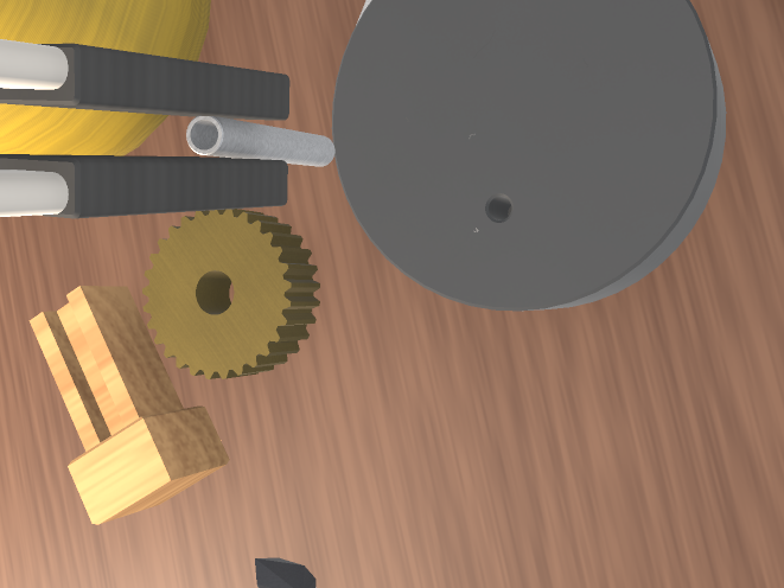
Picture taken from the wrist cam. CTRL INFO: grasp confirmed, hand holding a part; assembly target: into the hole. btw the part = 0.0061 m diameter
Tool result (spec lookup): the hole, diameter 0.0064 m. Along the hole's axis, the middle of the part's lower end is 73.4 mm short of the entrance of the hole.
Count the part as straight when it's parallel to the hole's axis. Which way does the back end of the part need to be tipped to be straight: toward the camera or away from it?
The back end needs to be tipped away from the camera.
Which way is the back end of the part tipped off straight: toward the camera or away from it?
The back end is tipped toward the camera.
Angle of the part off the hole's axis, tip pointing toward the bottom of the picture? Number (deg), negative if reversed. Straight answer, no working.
-3
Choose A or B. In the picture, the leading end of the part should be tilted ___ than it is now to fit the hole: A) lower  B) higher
A
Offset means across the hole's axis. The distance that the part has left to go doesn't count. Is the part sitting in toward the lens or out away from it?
out
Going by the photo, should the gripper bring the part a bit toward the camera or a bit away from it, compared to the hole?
A bit toward the camera, 14.8 mm.
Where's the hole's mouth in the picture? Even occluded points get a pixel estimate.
[499, 208]
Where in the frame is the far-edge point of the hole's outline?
[488, 204]
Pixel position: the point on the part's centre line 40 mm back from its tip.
[221, 137]
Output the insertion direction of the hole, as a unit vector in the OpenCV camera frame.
[0.31, 0.05, 0.95]
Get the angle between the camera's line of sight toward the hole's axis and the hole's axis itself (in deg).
18°
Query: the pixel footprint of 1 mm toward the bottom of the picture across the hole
3.8
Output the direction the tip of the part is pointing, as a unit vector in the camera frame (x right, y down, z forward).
[0.21, -0.04, 0.98]
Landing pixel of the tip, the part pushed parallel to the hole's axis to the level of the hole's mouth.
[450, 189]
